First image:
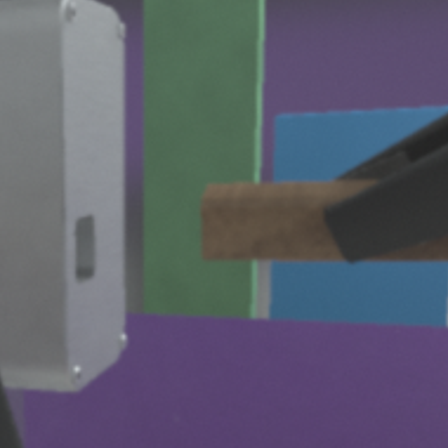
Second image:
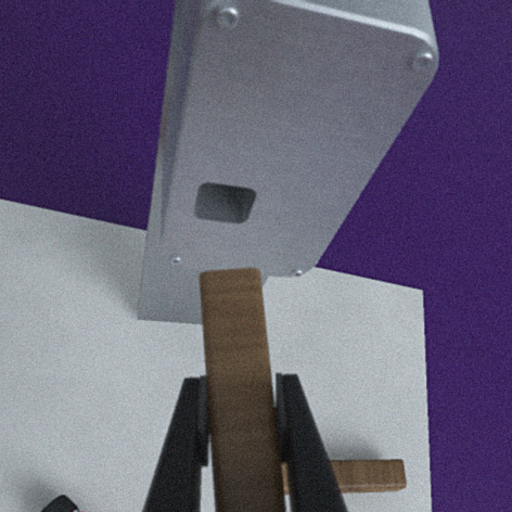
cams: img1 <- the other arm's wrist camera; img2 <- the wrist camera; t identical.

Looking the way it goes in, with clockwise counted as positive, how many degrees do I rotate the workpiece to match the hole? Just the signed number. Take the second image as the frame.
+14
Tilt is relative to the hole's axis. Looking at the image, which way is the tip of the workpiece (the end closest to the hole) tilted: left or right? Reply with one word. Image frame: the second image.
left
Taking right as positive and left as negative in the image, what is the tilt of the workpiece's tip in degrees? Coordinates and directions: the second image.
-3°
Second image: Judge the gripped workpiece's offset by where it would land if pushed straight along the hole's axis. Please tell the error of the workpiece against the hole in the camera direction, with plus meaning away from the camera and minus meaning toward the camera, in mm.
-6.8 mm
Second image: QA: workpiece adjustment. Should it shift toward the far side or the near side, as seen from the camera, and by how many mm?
Far side, 6.8 mm
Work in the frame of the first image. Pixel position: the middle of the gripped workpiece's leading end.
(205, 222)
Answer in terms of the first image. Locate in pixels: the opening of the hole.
(85, 249)
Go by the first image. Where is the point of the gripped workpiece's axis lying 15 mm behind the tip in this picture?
(270, 221)
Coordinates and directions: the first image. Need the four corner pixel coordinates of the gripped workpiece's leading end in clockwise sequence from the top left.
(209, 181), (210, 241), (202, 264), (200, 200)
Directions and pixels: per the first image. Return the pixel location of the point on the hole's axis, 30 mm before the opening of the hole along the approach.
(202, 250)
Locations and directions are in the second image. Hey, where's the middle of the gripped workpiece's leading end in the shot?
(230, 284)
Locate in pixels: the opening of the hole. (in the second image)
(224, 204)
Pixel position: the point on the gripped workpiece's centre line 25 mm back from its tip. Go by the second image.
(238, 373)
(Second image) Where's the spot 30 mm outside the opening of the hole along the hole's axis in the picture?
(226, 295)
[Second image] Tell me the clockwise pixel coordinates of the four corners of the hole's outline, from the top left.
(200, 180), (259, 189), (245, 225), (191, 218)
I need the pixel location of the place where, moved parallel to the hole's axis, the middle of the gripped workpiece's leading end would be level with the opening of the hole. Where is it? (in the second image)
(227, 188)
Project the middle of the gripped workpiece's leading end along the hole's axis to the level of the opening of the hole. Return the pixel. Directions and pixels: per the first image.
(84, 222)
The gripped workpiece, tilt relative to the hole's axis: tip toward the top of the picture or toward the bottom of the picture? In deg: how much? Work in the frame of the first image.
0°
